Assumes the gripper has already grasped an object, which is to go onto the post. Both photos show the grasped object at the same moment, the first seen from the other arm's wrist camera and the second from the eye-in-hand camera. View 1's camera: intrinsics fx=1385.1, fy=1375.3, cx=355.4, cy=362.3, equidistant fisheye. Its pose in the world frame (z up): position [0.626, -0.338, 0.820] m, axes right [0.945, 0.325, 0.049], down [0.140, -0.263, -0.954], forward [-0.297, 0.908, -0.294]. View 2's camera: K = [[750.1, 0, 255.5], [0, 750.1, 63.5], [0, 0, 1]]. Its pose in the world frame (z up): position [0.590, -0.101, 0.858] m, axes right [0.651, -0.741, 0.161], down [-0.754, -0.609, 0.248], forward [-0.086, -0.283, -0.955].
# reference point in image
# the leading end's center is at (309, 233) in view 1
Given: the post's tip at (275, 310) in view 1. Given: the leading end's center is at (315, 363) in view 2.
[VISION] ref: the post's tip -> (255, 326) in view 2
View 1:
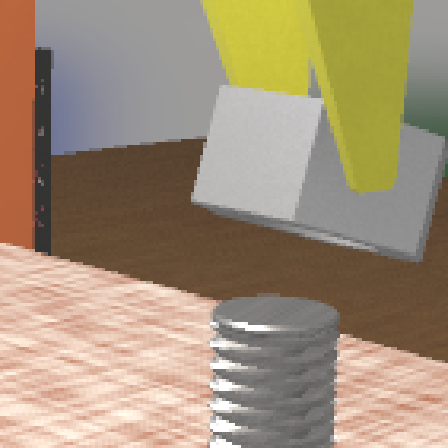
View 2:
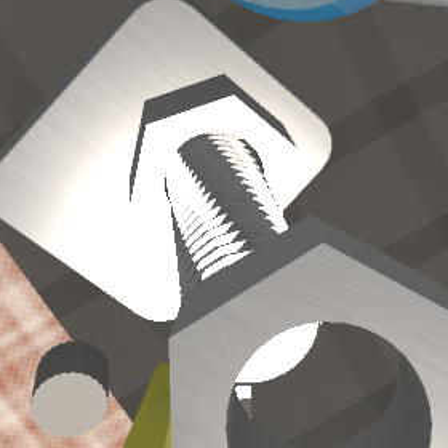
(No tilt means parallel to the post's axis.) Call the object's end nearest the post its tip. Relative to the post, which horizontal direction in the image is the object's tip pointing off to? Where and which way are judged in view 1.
Left
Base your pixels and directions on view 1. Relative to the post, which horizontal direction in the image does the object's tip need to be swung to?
Right
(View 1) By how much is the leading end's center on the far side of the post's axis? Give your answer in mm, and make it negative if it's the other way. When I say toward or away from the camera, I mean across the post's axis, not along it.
-4.2
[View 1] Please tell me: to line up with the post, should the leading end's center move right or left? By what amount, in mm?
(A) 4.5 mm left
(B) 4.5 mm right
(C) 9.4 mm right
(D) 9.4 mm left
A
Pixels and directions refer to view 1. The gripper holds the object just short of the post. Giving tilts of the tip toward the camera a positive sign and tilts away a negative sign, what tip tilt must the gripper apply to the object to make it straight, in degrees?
-14.2°
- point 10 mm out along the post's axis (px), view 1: (278, 245)
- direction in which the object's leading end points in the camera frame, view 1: [-0.24, 0.97, 0.04]
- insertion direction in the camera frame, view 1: [-0.05, 0.95, 0.29]
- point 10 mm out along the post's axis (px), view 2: (267, 372)
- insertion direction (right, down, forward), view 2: [-0.16, -0.25, 0.96]
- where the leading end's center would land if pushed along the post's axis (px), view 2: (293, 305)
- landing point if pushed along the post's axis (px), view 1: (305, 319)
